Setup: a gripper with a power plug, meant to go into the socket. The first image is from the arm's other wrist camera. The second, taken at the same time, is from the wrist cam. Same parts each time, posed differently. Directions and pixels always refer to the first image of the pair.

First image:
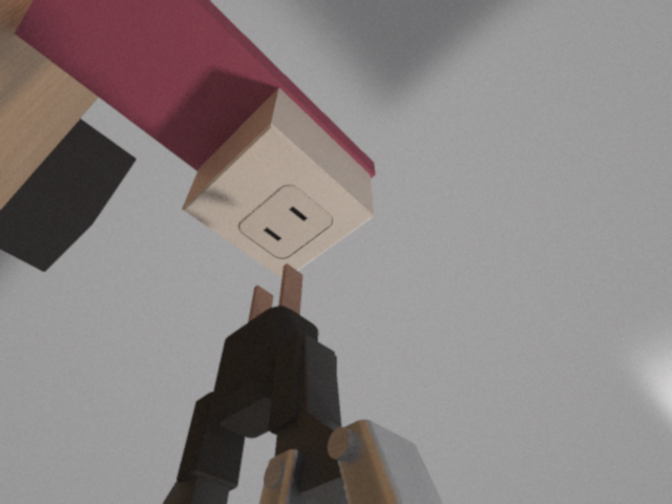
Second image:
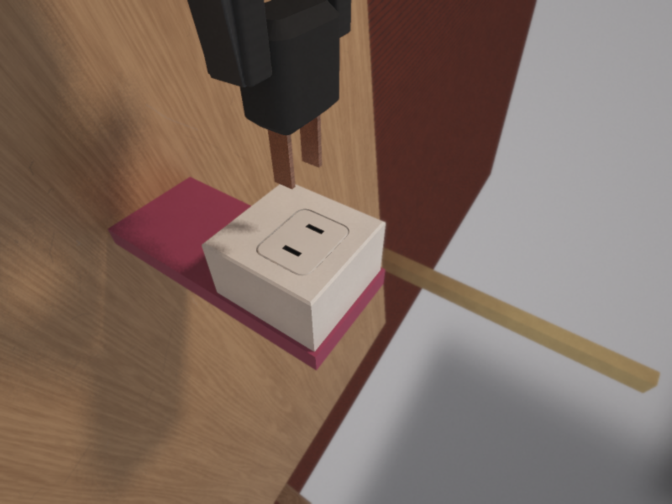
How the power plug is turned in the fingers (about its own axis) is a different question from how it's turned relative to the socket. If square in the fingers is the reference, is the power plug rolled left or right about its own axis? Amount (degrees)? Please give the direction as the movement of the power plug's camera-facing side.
Right, 2°

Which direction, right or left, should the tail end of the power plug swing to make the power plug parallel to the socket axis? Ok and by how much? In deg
0°

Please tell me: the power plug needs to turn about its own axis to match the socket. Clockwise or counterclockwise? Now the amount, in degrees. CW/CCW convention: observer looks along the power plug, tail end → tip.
0°

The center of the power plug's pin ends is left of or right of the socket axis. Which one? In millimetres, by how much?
Right, 0.1 mm

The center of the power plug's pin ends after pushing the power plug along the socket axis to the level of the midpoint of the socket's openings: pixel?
(285, 224)

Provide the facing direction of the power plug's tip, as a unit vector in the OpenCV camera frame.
[0.00, -0.67, 0.75]

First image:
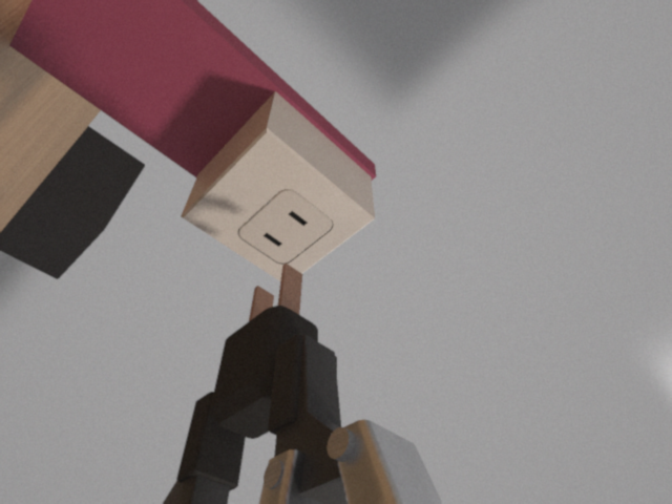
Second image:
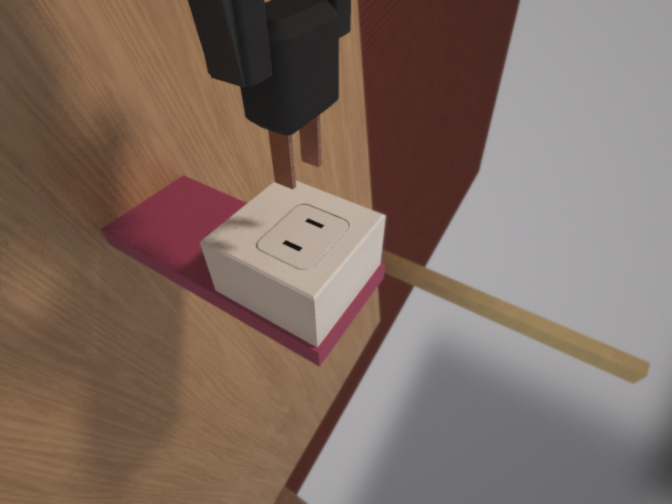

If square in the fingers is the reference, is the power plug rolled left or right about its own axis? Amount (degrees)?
0°

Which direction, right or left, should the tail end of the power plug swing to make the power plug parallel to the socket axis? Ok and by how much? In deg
0°

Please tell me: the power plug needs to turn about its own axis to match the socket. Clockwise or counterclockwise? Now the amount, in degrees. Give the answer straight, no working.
0°

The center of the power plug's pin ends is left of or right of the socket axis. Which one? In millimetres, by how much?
0.0 mm

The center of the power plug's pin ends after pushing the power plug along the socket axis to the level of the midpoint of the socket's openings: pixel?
(285, 229)

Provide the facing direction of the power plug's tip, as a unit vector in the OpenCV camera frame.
[0.00, -0.67, 0.75]

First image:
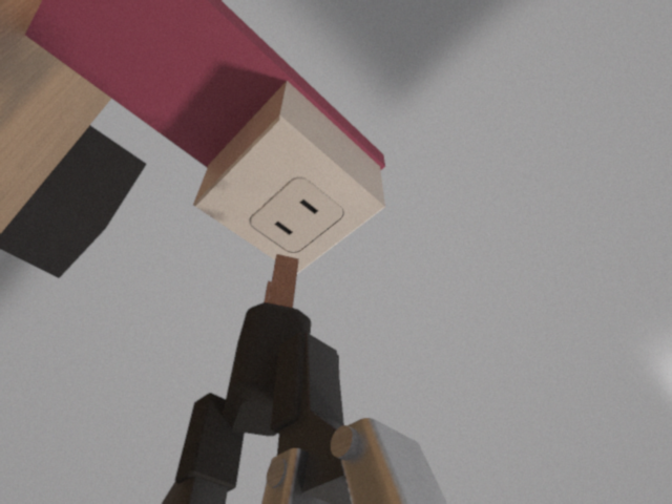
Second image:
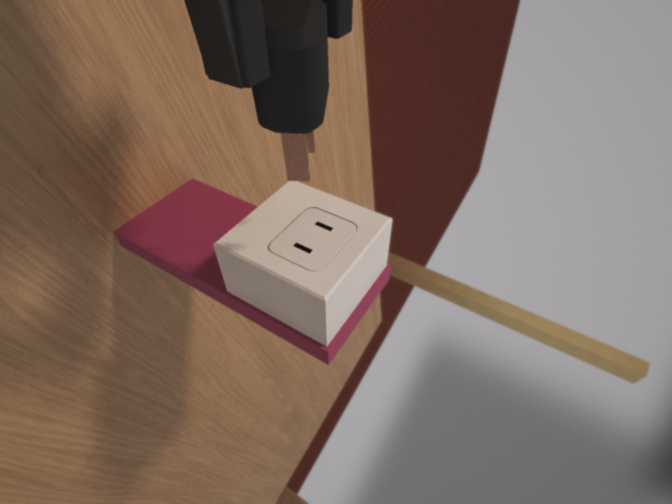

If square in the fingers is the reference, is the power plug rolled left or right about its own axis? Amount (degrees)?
Left, 28°

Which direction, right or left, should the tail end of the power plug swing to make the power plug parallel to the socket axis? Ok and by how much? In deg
Right, 1°

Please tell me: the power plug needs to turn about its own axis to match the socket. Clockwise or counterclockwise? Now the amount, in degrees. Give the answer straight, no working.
Clockwise, 28°

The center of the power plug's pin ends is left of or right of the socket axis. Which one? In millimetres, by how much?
Left, 2.3 mm

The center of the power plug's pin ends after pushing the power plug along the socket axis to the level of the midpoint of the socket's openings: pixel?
(289, 212)

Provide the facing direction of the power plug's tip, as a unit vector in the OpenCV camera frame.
[0.04, -0.75, 0.66]
